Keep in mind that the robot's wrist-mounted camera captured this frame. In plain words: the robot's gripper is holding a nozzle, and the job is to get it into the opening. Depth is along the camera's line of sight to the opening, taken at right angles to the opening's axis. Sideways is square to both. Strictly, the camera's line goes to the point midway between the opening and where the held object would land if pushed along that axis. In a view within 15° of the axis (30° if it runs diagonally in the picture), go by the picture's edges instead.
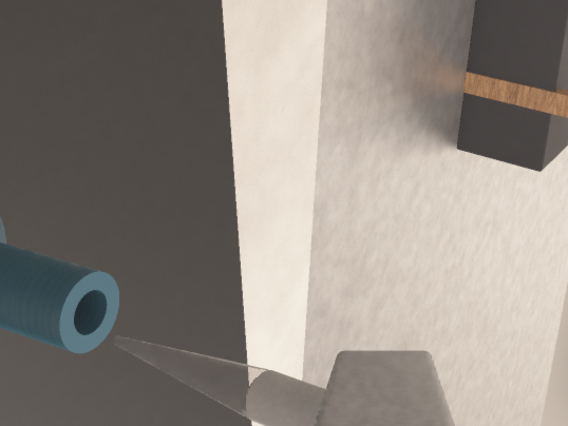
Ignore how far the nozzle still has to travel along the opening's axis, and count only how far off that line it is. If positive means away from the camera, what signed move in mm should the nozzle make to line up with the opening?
+2.5 mm
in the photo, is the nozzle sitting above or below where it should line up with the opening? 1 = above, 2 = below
2
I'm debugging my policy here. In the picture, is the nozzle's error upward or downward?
Downward
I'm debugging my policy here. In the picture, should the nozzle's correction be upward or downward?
Upward
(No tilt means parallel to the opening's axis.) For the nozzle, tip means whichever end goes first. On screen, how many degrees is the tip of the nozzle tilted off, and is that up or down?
2°, up
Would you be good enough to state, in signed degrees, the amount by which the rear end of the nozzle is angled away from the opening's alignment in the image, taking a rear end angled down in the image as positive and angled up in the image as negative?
+2°
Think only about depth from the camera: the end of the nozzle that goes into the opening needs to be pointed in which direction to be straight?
Toward the camera
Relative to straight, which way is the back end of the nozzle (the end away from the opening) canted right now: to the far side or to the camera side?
Camera side
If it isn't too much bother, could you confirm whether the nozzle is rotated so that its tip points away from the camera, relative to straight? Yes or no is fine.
Yes
